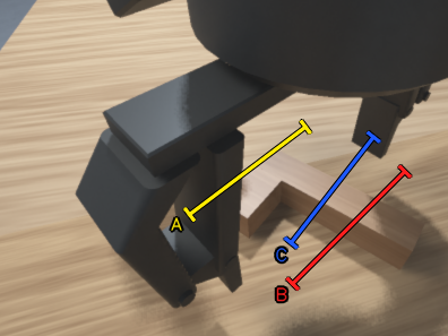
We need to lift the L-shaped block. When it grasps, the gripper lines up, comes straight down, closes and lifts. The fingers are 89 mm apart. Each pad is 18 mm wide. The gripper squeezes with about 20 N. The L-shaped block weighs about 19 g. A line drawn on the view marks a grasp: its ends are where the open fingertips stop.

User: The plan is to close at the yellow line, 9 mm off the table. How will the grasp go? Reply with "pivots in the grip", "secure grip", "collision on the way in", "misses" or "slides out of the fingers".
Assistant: slides out of the fingers
